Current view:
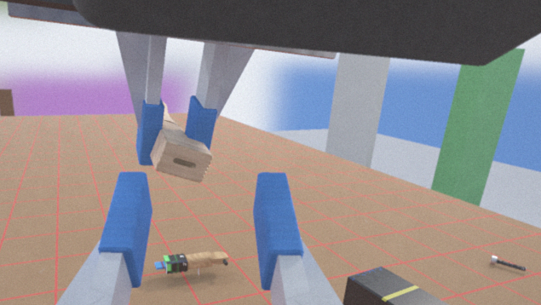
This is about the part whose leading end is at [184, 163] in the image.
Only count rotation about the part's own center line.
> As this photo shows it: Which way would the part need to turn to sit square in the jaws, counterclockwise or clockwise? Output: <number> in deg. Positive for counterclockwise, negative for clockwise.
+16
